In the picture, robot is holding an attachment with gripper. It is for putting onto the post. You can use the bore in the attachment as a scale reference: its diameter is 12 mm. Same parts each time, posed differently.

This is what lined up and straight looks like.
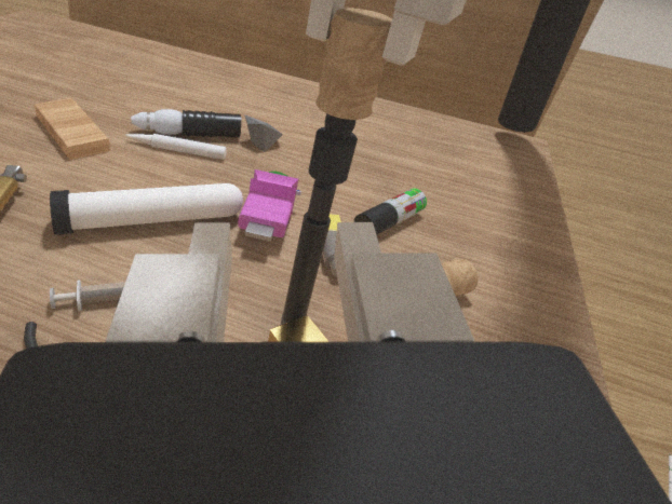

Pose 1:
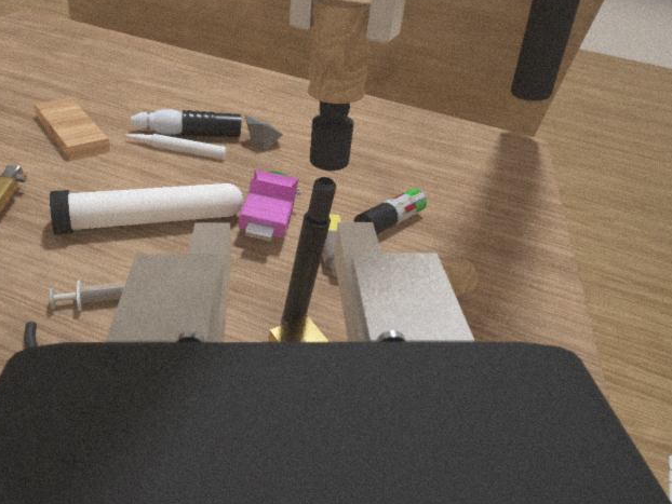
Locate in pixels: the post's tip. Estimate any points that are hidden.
(326, 180)
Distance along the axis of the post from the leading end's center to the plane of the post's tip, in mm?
8 mm

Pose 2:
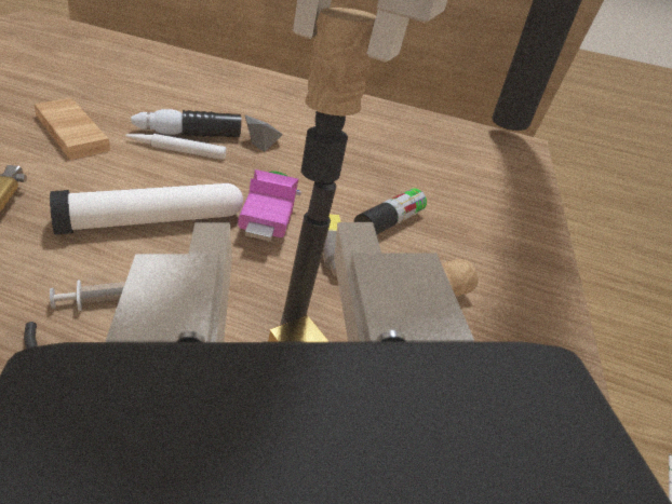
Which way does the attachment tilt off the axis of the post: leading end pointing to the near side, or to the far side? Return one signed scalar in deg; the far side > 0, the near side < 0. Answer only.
-2
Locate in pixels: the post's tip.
(326, 180)
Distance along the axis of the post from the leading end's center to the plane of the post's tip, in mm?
3 mm

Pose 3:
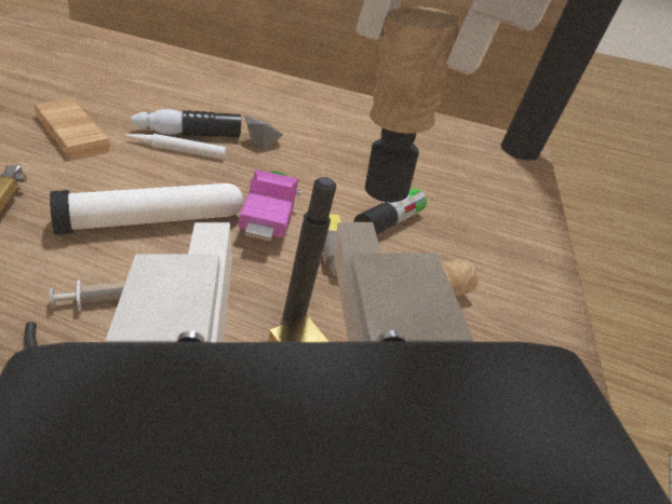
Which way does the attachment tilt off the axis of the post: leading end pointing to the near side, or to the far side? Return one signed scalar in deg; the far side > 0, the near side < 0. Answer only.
4
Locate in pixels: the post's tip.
(326, 180)
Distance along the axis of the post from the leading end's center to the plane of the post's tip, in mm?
13 mm

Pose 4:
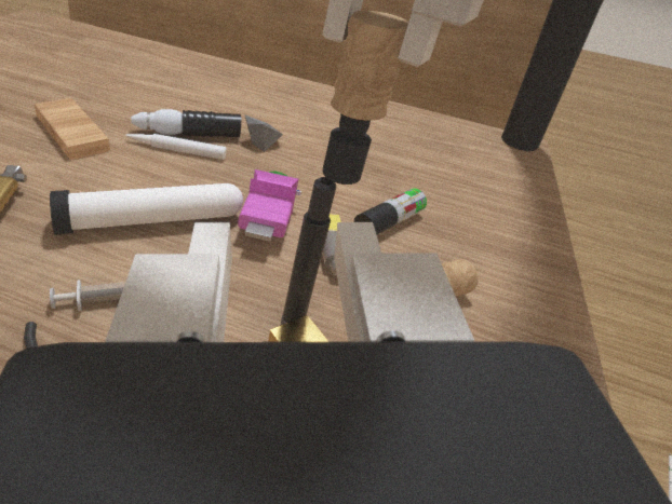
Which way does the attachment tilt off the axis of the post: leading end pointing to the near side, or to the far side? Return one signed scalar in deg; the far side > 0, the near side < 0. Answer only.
0
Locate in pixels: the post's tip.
(326, 180)
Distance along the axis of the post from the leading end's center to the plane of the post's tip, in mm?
3 mm

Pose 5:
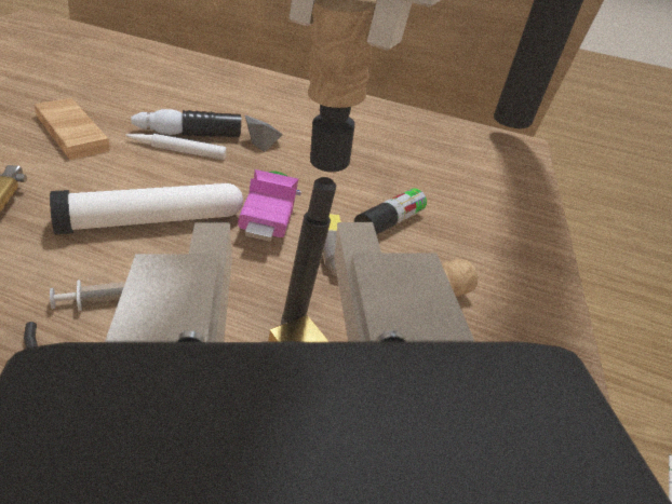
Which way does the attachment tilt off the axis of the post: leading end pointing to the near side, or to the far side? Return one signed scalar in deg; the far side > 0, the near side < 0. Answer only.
6
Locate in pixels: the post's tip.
(326, 180)
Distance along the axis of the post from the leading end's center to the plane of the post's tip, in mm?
10 mm

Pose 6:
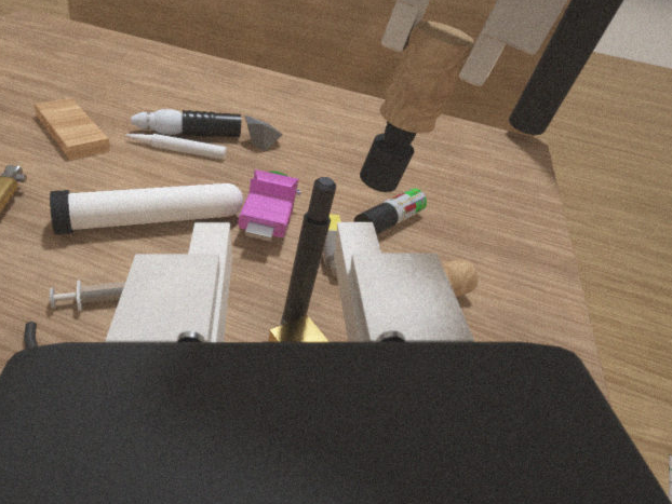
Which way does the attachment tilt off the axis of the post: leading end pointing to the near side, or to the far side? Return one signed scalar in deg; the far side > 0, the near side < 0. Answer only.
2
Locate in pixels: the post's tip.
(326, 180)
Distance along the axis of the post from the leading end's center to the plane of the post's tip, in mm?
3 mm

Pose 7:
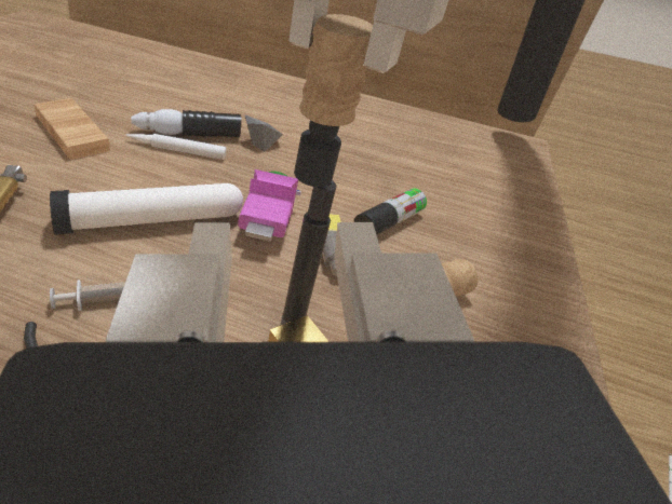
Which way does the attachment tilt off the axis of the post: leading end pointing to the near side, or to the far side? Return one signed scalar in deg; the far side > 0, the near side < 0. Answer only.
4
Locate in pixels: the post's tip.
(326, 180)
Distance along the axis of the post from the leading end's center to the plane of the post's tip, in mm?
1 mm
